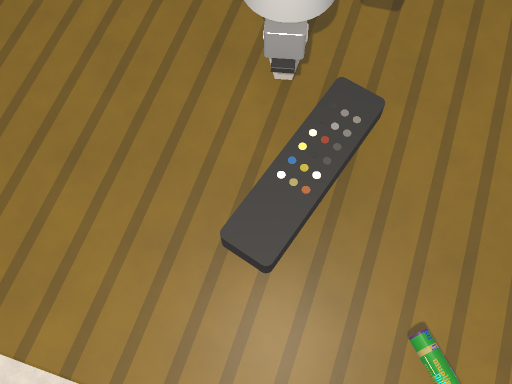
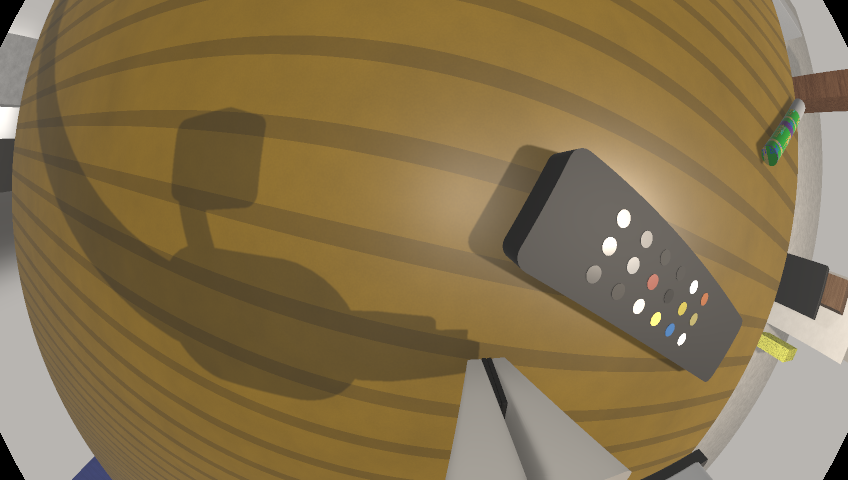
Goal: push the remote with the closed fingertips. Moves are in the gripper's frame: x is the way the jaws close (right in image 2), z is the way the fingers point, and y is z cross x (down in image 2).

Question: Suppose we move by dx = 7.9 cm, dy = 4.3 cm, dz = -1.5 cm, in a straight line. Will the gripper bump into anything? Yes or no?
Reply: No

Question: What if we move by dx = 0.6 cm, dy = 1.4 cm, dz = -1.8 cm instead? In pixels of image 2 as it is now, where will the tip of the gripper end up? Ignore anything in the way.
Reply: [503, 425]
